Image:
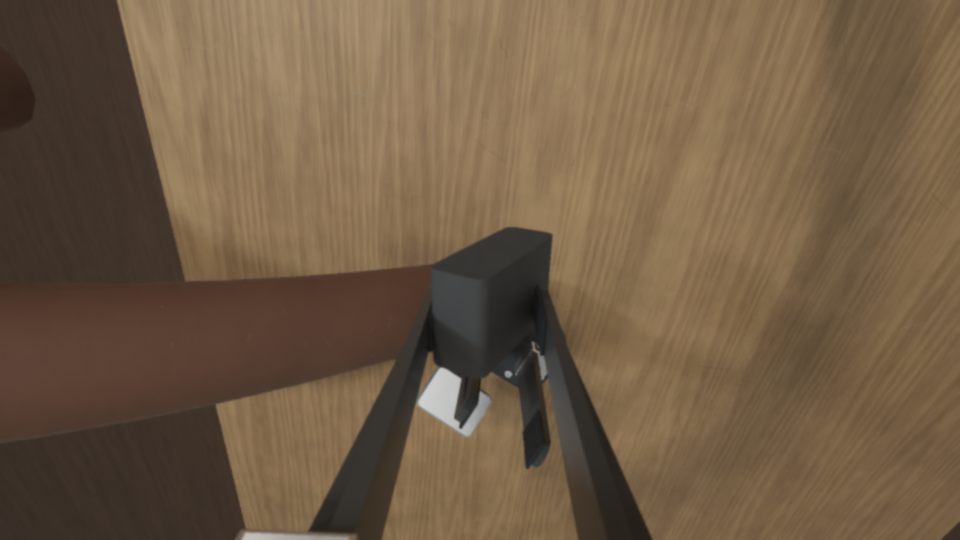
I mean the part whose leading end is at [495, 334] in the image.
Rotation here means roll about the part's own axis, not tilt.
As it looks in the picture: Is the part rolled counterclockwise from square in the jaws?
no
